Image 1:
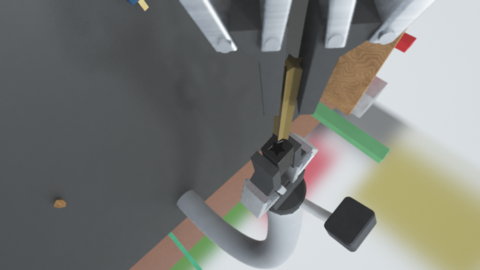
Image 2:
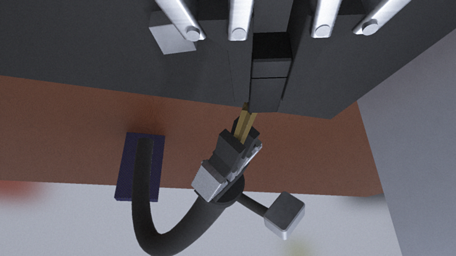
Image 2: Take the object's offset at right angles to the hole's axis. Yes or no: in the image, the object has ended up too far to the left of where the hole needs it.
Yes
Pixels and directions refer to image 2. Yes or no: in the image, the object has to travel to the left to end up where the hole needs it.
No
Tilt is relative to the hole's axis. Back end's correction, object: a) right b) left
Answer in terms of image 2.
a
